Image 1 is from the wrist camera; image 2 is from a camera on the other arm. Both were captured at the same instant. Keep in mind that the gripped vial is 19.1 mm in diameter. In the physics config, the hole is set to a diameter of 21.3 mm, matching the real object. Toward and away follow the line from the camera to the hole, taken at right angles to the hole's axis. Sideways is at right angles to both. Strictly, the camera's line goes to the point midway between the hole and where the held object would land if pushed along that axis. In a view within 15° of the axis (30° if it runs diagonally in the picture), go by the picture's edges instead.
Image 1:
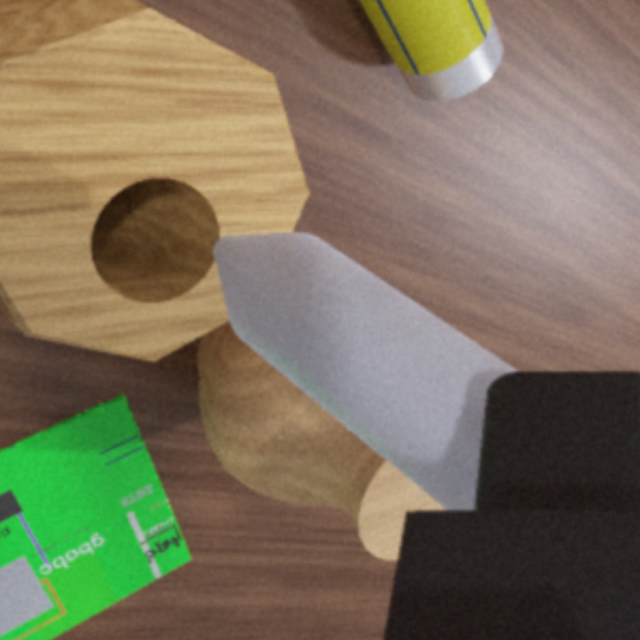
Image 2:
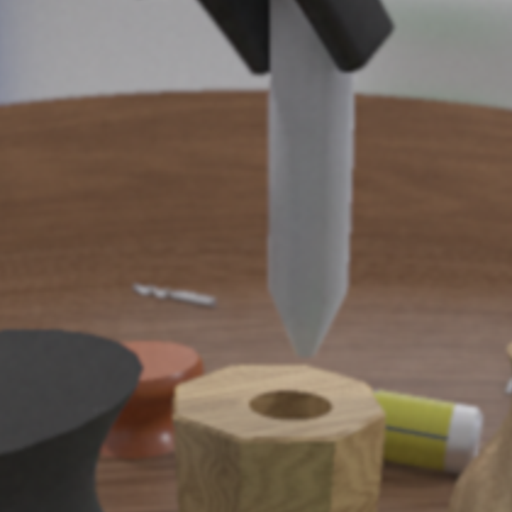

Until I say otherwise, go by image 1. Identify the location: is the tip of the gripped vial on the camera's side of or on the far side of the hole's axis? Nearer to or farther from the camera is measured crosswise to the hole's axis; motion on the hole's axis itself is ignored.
far side
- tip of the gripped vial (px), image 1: (227, 249)
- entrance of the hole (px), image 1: (158, 242)
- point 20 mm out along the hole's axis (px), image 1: (220, 292)
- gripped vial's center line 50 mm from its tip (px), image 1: (421, 394)
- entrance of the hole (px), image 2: (290, 404)
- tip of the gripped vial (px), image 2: (305, 354)
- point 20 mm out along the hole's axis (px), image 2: (292, 328)
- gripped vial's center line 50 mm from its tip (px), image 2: (310, 155)
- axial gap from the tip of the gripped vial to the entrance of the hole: 11.8 mm
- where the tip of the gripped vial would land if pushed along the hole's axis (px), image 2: (303, 397)
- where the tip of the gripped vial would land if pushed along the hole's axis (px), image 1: (191, 222)
